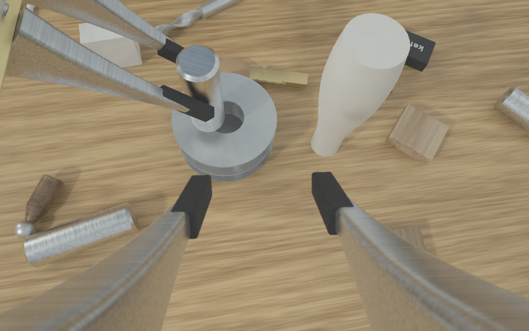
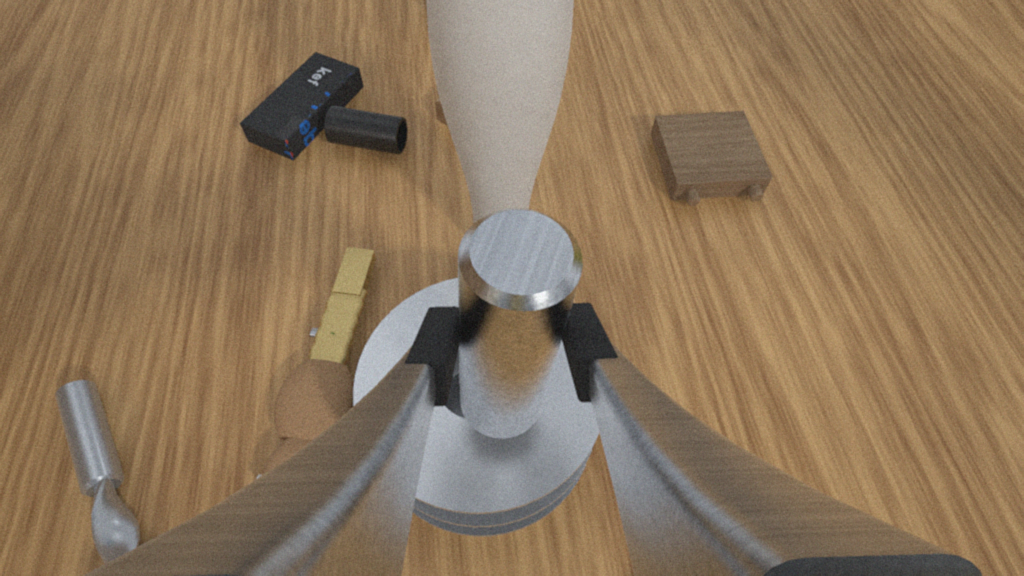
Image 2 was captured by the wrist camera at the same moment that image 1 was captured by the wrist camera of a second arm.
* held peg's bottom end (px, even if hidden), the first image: (208, 118)
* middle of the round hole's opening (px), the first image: (225, 116)
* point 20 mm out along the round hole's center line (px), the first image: (224, 103)
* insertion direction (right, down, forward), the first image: [-0.05, 0.35, 0.93]
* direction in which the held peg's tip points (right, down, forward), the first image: [-0.05, 0.30, 0.95]
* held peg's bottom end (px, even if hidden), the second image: (500, 400)
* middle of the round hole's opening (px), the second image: (479, 378)
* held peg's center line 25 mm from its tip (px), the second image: (506, 362)
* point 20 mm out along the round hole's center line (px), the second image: (476, 348)
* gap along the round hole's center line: 10.9 mm
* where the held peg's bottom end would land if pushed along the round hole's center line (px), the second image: (500, 414)
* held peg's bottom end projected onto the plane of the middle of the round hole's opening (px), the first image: (209, 125)
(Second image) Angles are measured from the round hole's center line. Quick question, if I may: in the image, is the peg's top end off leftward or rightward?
It is off 3.0° rightward.
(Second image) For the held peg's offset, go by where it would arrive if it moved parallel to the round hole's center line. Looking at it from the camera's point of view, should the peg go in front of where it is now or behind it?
behind
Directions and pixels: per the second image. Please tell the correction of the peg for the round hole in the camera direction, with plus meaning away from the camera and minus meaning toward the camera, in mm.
+11.9 mm
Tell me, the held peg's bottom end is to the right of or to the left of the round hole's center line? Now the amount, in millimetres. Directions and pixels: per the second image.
5.9 mm right
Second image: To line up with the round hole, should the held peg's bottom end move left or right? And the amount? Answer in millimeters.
5.9 mm left
